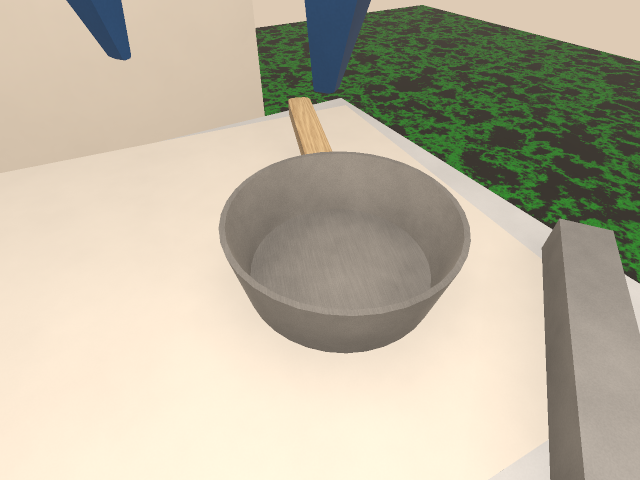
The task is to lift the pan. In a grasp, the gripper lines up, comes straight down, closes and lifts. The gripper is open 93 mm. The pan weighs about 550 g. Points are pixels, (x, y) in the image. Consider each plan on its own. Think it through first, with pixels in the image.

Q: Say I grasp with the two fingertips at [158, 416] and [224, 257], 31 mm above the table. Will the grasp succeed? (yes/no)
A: Way in: a finger hits the pan at [220, 228].
Answer: no

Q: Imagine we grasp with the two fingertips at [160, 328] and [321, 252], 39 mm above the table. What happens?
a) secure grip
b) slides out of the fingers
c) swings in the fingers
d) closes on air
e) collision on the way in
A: Way in: clear.
The fingers overlap it by 11 mm from their tips.
Width at the pads: 6 mm
Once gripped, the pads press on it about 10° from head-on.
Weight: about 550 g
Center of mass: [338, 242], 76 mm horizontally from the middle of where it's gripped
That's more twist than the pads can resist.
Answer: c
